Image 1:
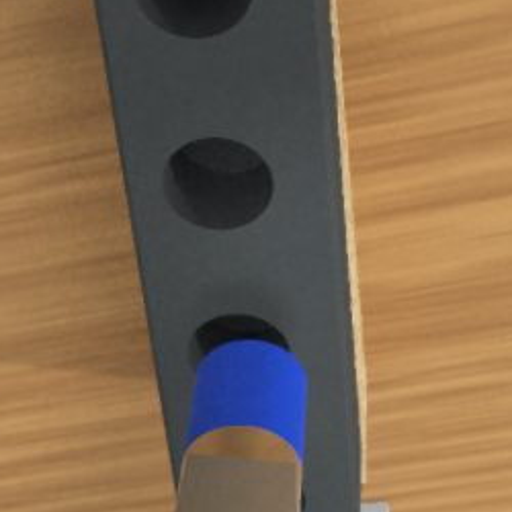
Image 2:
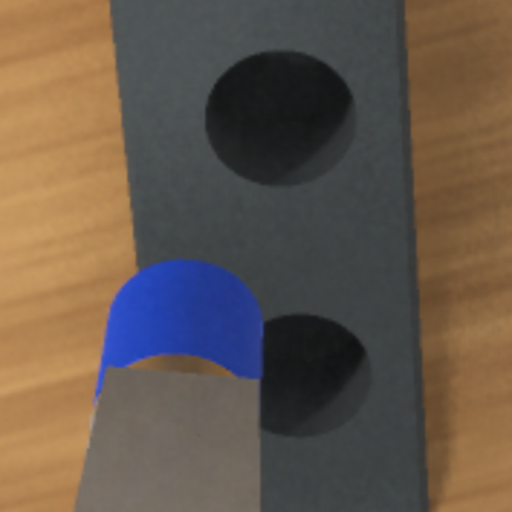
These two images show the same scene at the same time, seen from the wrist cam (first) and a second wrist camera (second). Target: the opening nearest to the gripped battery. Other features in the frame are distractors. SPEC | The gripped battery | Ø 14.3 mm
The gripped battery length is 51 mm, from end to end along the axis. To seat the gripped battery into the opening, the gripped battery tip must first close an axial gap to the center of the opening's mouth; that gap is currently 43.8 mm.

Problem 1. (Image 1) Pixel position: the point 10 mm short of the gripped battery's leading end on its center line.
[245, 436]

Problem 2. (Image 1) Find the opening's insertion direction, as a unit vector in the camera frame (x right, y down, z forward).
[0.00, -0.52, 0.85]

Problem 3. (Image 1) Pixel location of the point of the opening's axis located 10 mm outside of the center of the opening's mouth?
[211, 222]

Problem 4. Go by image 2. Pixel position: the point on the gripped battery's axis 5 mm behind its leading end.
[182, 355]

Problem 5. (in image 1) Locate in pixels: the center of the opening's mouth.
[217, 184]

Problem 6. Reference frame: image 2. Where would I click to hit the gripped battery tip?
[185, 324]

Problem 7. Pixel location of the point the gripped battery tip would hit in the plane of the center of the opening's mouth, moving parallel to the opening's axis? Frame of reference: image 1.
[271, 189]

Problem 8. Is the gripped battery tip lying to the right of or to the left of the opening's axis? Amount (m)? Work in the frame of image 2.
left, 0.0083 m

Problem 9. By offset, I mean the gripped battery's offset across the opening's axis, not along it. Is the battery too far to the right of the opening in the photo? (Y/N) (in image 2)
N

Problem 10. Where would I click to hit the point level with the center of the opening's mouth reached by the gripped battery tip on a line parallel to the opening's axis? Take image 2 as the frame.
[207, 112]

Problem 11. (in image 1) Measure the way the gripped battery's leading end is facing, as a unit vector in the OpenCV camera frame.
[0.00, -0.52, 0.85]

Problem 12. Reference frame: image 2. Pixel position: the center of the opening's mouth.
[280, 119]

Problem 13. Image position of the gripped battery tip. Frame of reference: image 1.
[251, 381]

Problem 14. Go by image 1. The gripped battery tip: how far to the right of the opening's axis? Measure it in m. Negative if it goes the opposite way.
0.0083

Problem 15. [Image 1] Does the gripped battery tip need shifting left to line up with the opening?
yes
